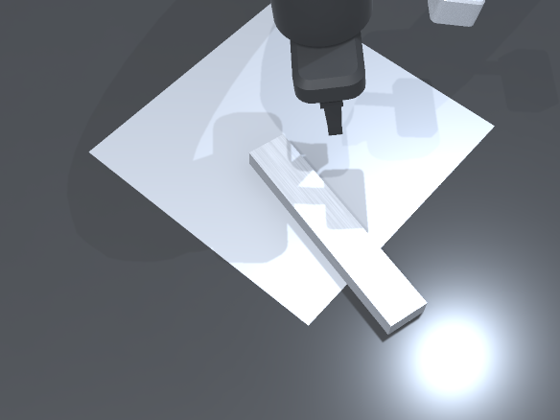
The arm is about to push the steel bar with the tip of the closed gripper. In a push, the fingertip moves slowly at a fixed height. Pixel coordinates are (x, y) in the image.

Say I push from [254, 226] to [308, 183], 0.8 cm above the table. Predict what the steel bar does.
It slides, and turns clockwise by about 20° (seen from above).

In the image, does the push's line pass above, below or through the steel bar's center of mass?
Above it
